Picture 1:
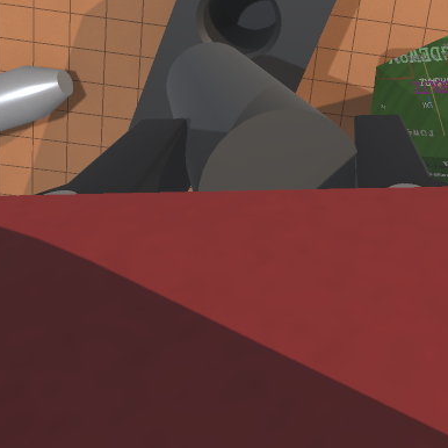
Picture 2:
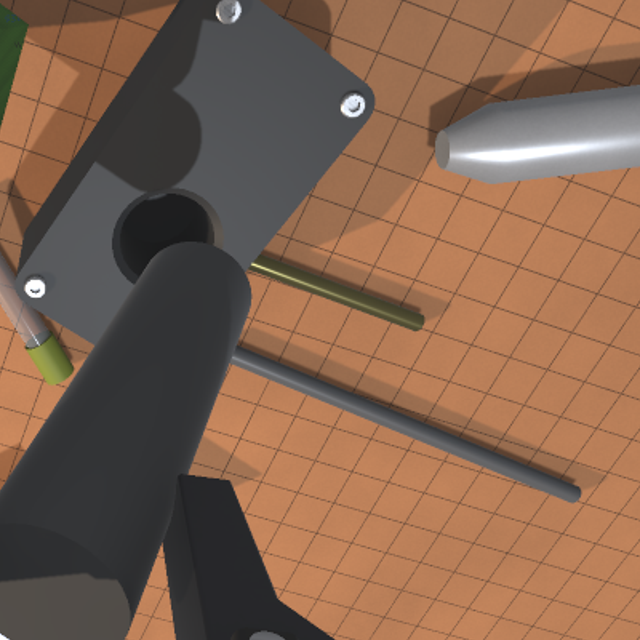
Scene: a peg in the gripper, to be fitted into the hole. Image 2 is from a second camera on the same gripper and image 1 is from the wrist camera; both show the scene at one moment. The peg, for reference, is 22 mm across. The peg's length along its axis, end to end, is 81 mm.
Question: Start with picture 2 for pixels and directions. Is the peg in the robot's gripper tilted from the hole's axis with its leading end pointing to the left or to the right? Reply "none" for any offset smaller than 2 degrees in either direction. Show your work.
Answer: Leading end at (195, 293)
50 mm back along its center line: (120, 441)
If it were straight, that would be at (240, 425)
The difference has a component of 120.5 px to the left
At about 6.87 px/mm, that's 120.5 / 6.87 = 17.5 mm
Its rear end leans asin(17.5 / 50) = 20° that way, so its leading end points to the right
Answer: Right
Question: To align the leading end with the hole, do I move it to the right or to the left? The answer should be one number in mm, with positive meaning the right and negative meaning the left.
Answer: -2.3
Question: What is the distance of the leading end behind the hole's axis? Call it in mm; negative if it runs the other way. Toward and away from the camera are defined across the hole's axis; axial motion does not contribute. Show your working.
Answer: Picture 2: leading end at (195, 293), hole at (167, 242)
Picture 1: leading end at (211, 84), hole at (238, 21)
Let g be the gap along the axis, d the offset away from picture 2's camera, and s the offset to the right in picture 2
s ≈ 2.3 mm
In picture 2 it looks 11.2 mm out along the axis: 0.34 g + 0.94 d - 0.02 s = 11.2
In picture 1 it looks 17.3 mm out along the axis: 0.29 g - 0.4 d + 0.87 s = 17.3
Solving: g = 46.2 mm, d = -4.7 mm
Answer: -4.7
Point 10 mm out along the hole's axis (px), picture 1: (233, 28)
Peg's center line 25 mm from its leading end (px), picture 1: (224, 104)
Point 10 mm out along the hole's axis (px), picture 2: (171, 255)
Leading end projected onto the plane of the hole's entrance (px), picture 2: (171, 222)
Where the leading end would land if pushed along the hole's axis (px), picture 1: (240, 36)
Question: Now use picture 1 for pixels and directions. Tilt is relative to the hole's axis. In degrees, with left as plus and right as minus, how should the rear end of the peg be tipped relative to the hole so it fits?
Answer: +19°
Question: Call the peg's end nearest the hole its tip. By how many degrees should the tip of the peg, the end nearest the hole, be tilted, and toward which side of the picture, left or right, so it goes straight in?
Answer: 19° to the right
